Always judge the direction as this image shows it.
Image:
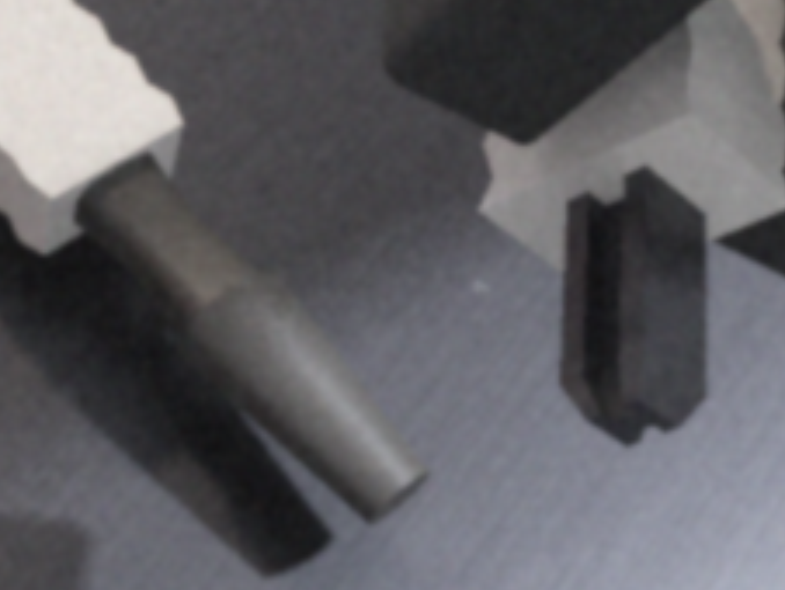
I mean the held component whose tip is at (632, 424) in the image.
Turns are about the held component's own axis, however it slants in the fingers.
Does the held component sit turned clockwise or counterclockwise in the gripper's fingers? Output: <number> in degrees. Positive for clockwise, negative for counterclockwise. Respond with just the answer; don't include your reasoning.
14
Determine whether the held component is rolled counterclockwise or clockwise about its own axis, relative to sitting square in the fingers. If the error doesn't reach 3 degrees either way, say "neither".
clockwise
